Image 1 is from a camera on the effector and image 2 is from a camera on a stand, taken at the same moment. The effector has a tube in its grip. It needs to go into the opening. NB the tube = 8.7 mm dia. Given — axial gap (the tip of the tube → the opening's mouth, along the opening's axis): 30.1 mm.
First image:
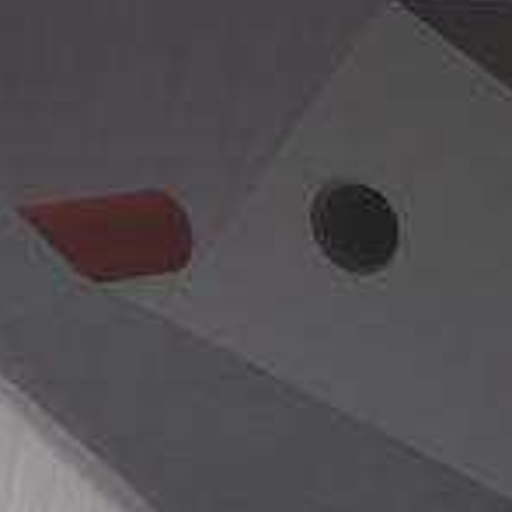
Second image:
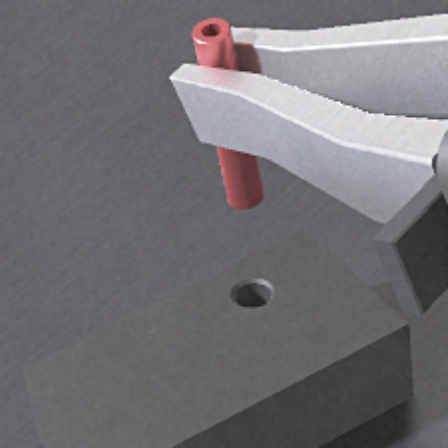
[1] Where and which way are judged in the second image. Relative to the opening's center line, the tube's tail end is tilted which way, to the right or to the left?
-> Left

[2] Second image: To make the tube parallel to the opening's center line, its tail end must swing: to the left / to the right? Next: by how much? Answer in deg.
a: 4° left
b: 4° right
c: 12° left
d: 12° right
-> b

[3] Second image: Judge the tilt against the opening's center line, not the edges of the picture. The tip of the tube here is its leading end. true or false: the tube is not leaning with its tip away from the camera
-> false

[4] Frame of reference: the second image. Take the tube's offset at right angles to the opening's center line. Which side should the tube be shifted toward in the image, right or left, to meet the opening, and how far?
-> Left, 1.2 mm

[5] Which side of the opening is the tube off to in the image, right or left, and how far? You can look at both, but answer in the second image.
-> Right, 1.2 mm
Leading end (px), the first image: x=159, y=230
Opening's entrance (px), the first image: x=354, y=225
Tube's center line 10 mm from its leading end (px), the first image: x=82, y=241
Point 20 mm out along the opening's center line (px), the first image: x=222, y=230
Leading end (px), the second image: x=246, y=196
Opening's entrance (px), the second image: x=252, y=293
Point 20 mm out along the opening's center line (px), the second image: x=244, y=229
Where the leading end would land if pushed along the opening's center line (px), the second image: x=257, y=292
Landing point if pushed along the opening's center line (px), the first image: x=364, y=222
